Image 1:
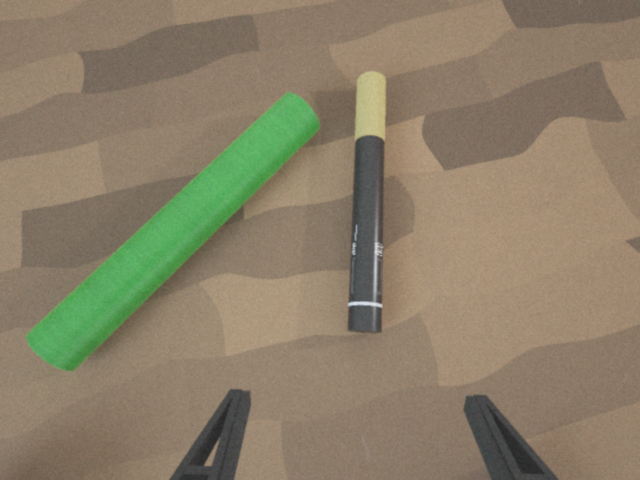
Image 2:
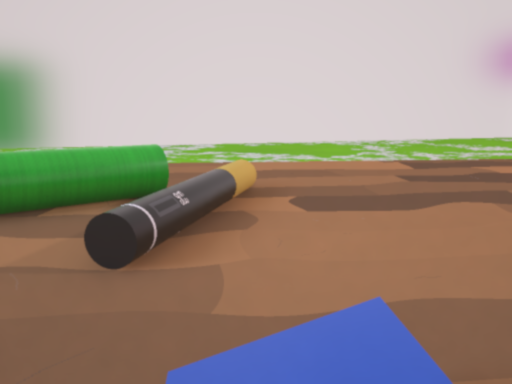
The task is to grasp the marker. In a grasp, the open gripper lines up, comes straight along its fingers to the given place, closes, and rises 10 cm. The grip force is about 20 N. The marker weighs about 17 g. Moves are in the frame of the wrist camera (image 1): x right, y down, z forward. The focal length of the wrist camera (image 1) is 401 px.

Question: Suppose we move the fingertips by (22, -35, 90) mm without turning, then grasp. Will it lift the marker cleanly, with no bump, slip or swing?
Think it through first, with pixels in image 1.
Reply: Open fingertips: (326, 254) and (442, 257)
Their height above the table: 9 mm
Way in: clear.
The fingers overlap it by 12 mm from their tips.
Width at the pads: 15 mm
Once gripped, the pads press on it about 5° from head-on.
Weight: about 17 g
Center of mass: (368, 193)
The pads can hold that.
Answer: Yes.
